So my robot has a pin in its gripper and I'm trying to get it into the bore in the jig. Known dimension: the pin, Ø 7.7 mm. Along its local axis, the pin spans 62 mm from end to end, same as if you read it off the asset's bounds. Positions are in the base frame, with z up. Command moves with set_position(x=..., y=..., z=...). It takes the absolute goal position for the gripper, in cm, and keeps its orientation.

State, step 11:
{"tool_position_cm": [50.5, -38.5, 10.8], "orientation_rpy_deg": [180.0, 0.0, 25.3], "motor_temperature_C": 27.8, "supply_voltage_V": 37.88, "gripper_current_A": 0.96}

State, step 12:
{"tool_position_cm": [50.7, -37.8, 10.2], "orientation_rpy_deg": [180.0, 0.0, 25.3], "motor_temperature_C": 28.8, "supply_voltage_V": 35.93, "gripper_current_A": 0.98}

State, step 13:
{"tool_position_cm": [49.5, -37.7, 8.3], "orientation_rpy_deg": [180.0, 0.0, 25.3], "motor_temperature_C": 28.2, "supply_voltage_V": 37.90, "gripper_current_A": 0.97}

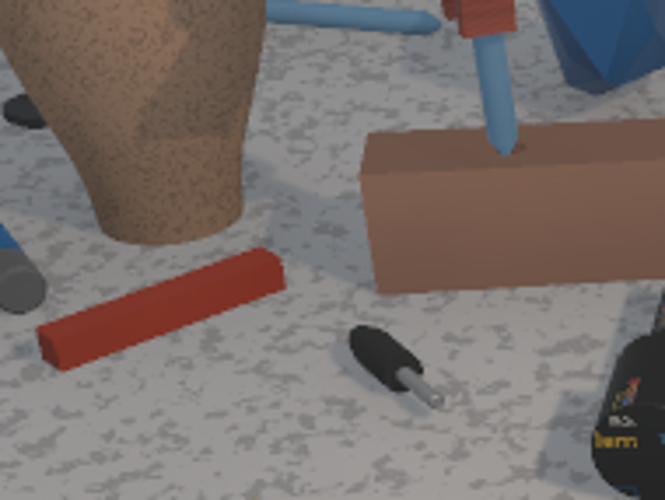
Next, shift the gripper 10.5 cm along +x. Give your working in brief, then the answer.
Now at [49.5, -37.7, 8.3]
Move by [10.5, 0.0, 0.0]
x: 49.5 + 10.5 = 60.0
y: -37.7 + 0.0 = -37.7
z: 8.3 + 0.0 = 8.3
Final answer: set_position(x=60.0, y=-37.7, z=8.3)
